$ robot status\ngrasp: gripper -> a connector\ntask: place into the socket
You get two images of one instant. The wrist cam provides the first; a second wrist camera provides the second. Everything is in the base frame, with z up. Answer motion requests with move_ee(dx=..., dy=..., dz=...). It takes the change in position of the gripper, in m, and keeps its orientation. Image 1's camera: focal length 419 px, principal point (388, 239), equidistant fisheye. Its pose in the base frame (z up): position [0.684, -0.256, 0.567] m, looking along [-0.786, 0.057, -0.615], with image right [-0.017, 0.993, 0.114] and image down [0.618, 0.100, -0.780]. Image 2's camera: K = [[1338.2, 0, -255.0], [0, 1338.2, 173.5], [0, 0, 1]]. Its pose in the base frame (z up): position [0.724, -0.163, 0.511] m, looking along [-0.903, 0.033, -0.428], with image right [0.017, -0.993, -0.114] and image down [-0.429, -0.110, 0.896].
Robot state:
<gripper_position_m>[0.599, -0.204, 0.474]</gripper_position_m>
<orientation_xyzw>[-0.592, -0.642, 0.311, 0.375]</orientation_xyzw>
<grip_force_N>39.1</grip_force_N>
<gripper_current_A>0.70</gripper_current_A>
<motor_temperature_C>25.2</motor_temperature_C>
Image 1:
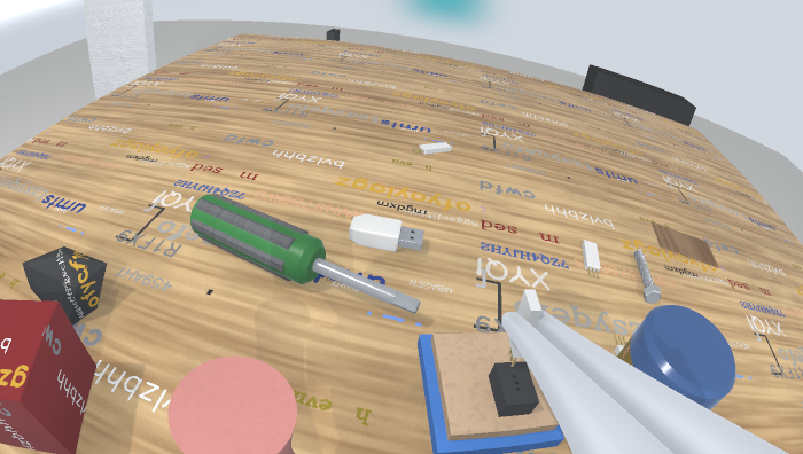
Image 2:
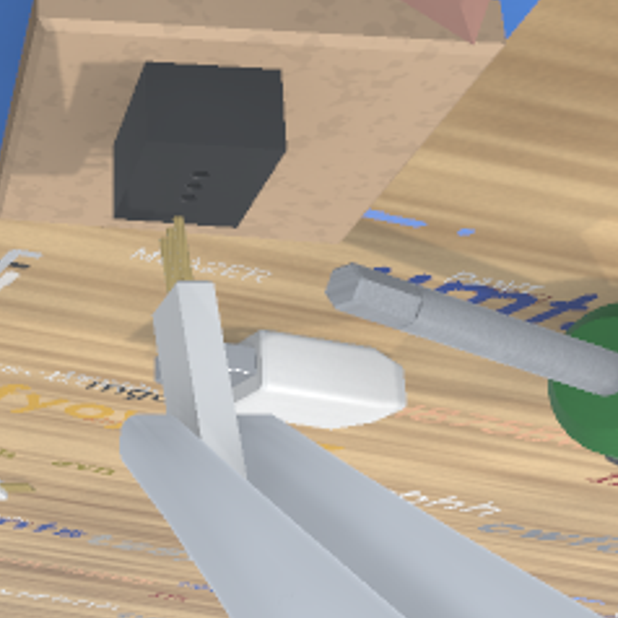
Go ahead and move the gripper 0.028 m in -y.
move_ee(dx=0.000, dy=-0.028, dz=0.000)
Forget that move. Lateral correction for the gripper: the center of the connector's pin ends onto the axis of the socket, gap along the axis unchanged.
move_ee(dx=0.009, dy=0.001, dz=0.000)
